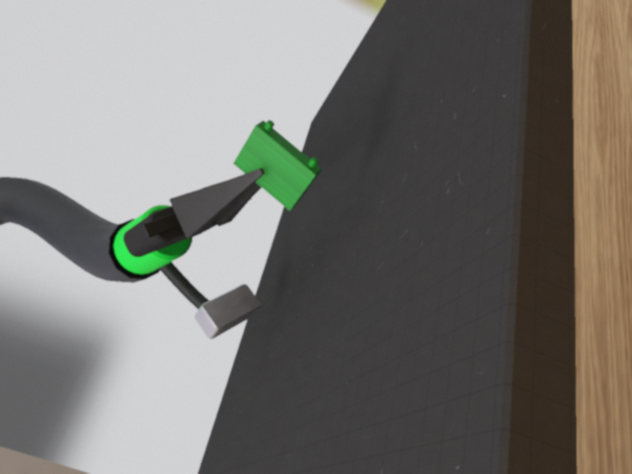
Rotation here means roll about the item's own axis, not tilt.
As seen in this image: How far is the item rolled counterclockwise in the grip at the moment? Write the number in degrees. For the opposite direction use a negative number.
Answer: 17
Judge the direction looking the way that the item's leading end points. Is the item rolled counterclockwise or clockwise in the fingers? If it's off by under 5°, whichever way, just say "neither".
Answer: Clockwise
